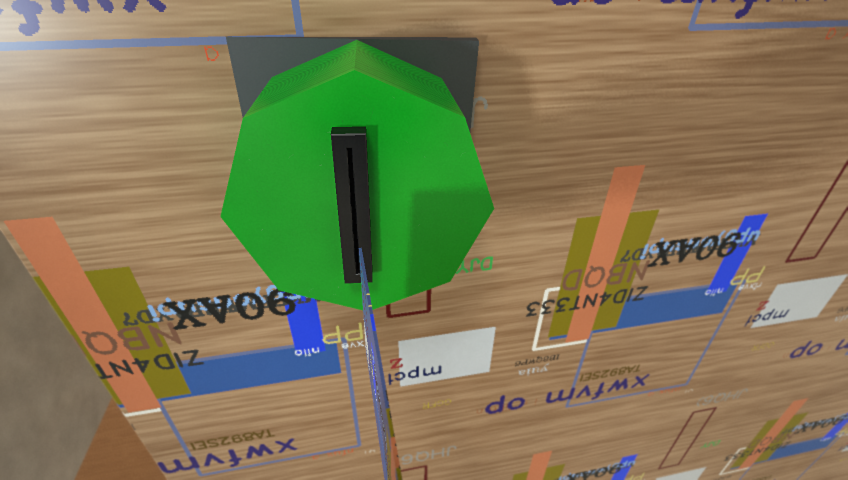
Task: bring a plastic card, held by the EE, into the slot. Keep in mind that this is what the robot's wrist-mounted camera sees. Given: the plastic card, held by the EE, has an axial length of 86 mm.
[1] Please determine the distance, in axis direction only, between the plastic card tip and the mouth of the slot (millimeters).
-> 24
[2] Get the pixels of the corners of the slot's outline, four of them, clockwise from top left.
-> (347, 150), (351, 150), (359, 272), (355, 272)
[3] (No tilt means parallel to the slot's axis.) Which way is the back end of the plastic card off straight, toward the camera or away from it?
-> Away from the camera, by 3°.
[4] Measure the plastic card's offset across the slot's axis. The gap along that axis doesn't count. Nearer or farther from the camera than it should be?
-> farther
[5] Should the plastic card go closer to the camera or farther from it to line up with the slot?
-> Closer
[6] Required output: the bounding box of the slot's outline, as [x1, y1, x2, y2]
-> [347, 150, 359, 272]
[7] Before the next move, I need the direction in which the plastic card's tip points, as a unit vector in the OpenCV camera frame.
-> [-0.22, -0.61, 0.76]
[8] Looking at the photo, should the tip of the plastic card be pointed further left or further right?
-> It should be pointed further right.
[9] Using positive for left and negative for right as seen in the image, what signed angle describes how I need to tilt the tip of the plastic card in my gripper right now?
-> -7°
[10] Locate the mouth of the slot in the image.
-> (354, 217)
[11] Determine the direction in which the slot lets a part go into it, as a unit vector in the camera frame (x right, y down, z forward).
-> [-0.12, -0.56, 0.82]
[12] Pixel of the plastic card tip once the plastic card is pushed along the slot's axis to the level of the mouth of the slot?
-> (363, 265)
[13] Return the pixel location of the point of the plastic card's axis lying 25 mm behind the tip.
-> (372, 362)
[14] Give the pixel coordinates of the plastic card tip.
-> (363, 305)
